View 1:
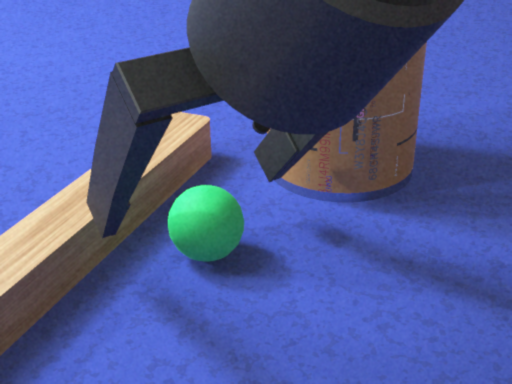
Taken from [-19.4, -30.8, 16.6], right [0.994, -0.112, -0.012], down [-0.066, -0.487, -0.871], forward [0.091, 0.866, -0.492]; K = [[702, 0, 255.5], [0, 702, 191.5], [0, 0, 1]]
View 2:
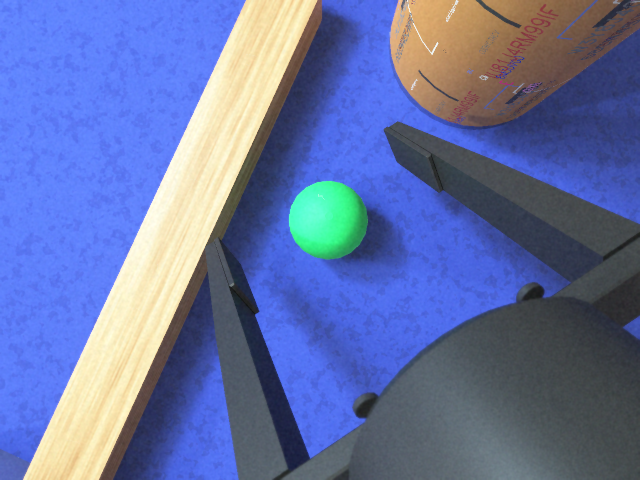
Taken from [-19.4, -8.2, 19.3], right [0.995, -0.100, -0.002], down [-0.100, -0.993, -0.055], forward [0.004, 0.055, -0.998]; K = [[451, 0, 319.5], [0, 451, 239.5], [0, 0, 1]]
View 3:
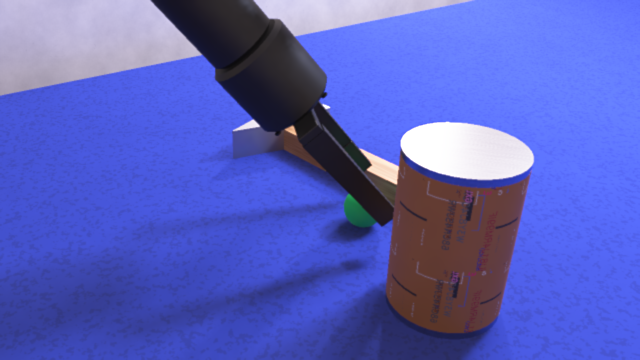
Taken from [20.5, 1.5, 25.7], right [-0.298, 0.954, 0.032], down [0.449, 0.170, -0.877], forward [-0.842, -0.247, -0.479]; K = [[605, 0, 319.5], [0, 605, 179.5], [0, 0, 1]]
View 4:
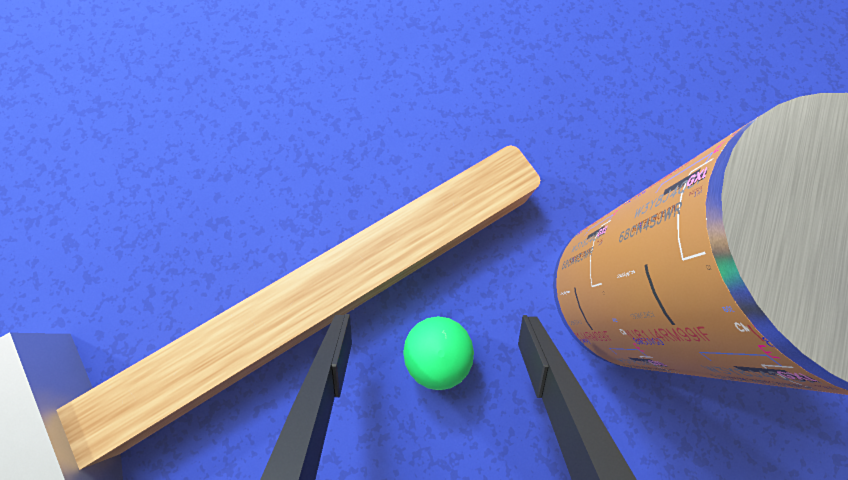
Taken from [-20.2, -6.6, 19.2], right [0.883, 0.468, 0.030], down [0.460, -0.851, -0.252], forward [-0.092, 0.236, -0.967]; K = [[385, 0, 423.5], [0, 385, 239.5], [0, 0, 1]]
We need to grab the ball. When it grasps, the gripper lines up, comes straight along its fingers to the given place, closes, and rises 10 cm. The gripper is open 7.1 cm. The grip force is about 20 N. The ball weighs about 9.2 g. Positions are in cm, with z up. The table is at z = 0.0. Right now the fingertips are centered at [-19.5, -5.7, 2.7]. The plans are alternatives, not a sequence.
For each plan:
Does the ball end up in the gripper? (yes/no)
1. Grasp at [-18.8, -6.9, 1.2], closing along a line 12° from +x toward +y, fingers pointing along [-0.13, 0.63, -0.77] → yes
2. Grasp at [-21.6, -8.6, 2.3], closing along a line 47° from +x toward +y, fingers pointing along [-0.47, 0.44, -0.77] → no
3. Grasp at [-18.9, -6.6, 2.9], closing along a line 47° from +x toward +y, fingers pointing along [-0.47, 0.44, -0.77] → no
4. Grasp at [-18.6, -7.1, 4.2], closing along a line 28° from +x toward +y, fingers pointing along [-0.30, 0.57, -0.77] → no
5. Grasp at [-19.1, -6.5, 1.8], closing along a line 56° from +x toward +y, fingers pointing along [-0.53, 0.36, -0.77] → yes
